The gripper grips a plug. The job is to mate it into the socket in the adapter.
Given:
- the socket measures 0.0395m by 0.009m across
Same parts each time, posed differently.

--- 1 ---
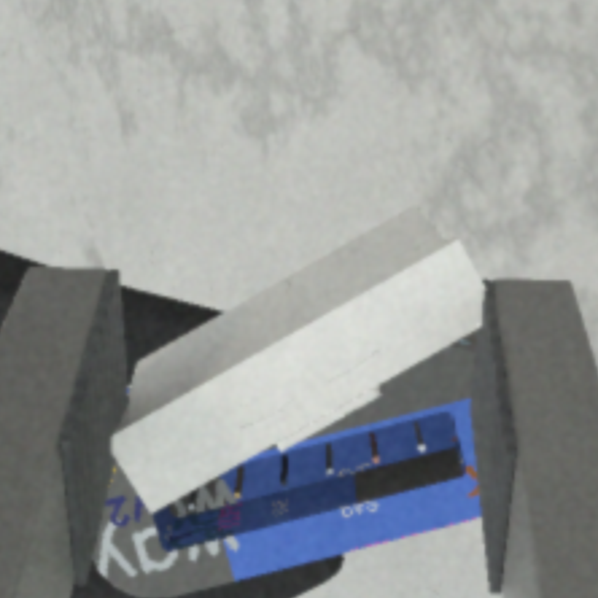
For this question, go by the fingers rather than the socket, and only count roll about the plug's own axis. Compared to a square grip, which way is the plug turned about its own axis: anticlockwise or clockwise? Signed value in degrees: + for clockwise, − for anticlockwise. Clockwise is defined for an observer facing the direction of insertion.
-30.9
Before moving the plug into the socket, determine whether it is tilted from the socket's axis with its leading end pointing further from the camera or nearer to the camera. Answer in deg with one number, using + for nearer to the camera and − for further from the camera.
-0.7
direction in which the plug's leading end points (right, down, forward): [-0.09, -0.17, 0.98]
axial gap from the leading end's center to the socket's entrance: 2.4 mm

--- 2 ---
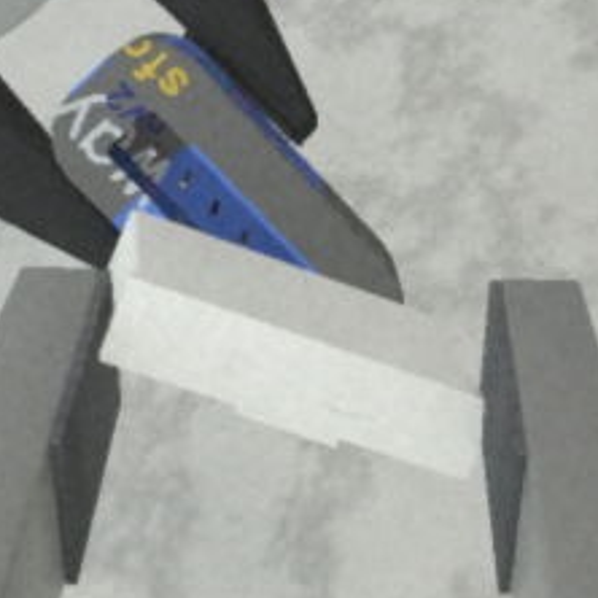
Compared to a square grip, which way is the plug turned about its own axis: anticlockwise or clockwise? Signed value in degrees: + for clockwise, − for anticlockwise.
21.7
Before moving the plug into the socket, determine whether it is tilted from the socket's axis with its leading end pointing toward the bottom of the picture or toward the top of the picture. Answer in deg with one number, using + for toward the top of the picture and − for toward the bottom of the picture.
3.8
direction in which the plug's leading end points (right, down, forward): [-0.18, -0.27, 0.95]
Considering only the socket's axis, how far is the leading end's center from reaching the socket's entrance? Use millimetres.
Hard to tell when looking along the axis: roughly 24 to 44 mm. A side view would settle it.

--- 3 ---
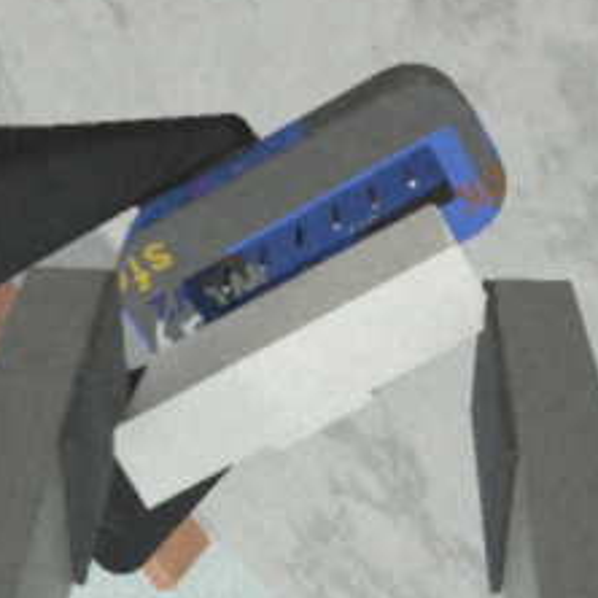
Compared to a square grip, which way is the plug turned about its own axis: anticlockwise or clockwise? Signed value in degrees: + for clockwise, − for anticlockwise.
-30.6
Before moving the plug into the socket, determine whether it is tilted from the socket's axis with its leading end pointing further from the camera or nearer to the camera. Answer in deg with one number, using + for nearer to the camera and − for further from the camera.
-5.1
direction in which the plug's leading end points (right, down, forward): [-0.02, -0.19, 0.98]
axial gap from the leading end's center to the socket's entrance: 25.6 mm

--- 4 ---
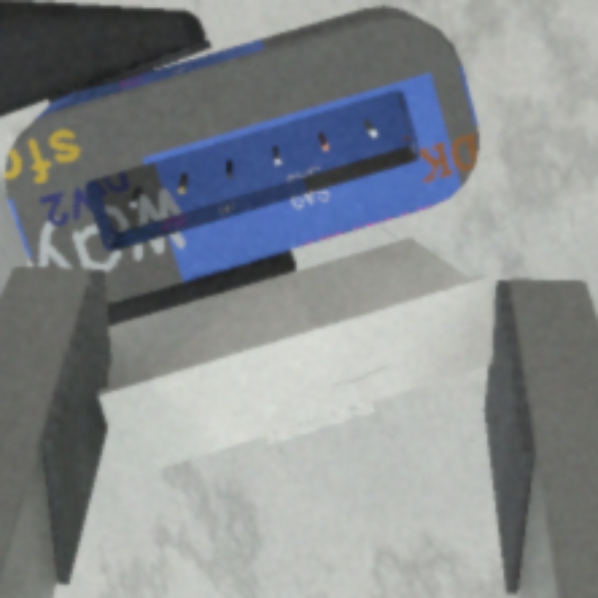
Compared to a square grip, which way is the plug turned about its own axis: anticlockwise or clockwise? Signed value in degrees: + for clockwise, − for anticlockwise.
-16.0
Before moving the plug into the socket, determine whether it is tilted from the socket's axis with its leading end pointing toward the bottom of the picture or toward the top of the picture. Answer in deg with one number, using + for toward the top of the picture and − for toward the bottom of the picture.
-3.1
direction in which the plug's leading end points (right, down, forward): [-0.22, -0.16, 0.96]
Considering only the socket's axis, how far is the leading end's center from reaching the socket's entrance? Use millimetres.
Hard to tell when looking along the axis: roughly 0 to 16 mm. A side view would settle it.

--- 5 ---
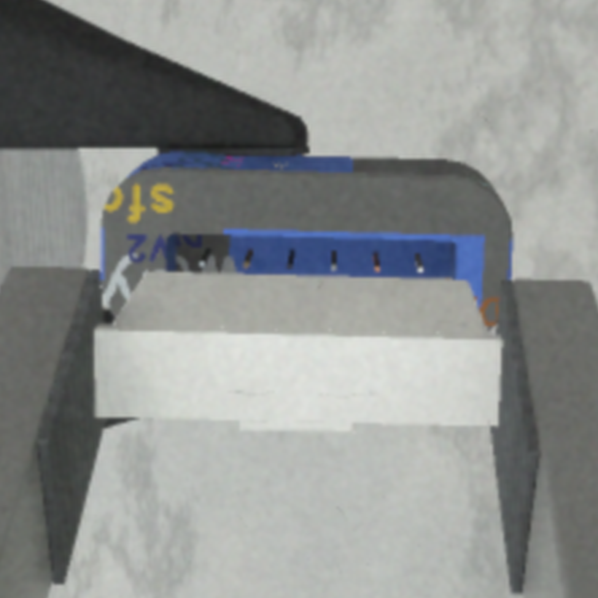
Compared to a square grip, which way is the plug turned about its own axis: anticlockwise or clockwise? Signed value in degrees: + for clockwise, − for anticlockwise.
0.0
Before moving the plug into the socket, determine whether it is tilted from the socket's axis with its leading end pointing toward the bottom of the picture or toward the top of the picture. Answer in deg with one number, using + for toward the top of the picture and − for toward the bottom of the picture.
0.0
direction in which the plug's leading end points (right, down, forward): [-0.02, -0.19, 0.98]
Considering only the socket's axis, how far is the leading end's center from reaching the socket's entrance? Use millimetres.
Hard to tell when looking along the axis: roughly 18 to 37 mm. A side view would settle it.

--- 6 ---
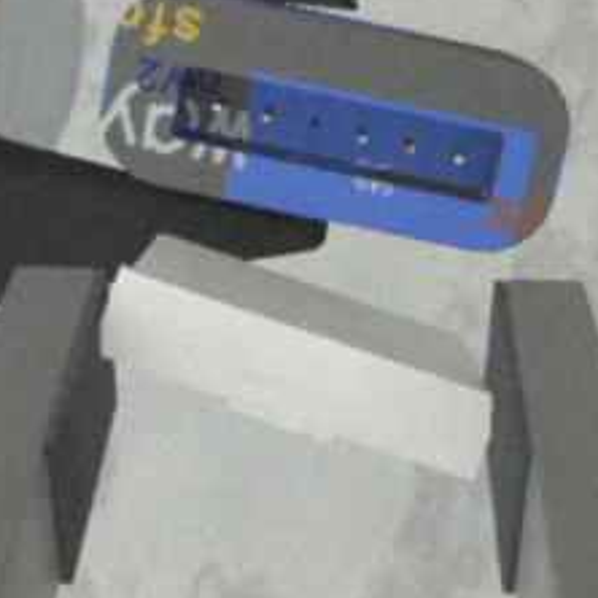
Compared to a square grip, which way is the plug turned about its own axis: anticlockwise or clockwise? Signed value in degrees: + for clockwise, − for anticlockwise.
18.1
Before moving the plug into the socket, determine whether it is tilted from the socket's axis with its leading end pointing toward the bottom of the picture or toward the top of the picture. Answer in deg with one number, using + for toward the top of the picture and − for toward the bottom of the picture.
-2.8
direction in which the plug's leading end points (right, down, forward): [-0.04, -0.14, 0.99]
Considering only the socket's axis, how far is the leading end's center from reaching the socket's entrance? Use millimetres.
Hard to tell when looking along the axis: roughly 0 to 18 mm. A side view would settle it.

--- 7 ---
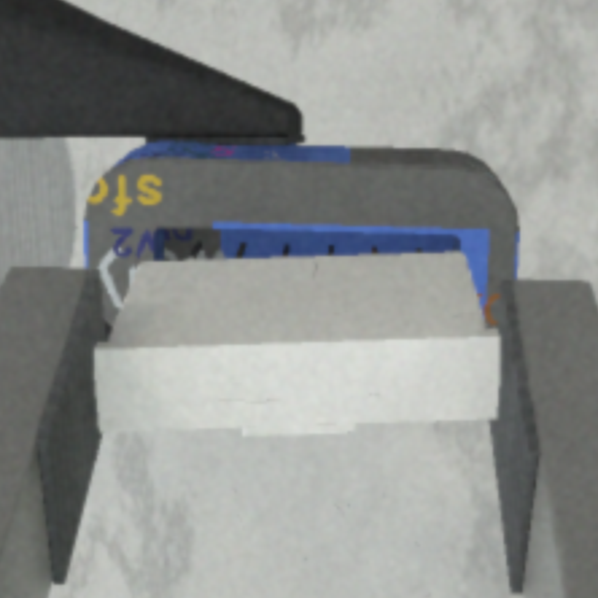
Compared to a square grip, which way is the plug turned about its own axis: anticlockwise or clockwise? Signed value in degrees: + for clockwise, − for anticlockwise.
-3.2
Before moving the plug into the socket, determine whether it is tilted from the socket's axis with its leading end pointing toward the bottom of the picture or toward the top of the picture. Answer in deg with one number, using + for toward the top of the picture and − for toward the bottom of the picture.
6.1
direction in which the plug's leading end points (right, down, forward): [-0.03, -0.30, 0.95]
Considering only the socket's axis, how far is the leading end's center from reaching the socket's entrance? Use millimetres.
Hard to tell when looking along the axis: roughly 9 to 27 mm. A side view would settle it.

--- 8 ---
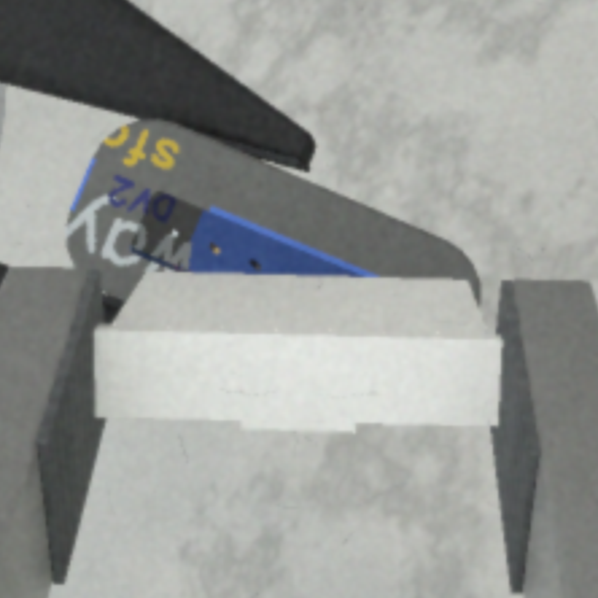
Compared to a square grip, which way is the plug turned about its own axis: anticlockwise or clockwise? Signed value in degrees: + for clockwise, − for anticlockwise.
0.0
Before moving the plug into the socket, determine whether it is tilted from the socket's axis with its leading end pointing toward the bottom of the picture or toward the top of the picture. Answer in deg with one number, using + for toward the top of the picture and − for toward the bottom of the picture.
7.2
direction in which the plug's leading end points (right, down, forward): [-0.02, -0.19, 0.98]
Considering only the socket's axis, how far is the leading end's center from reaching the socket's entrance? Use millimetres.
Hard to tell when looking along the axis: roughly 14 to 33 mm. A side view would settle it.
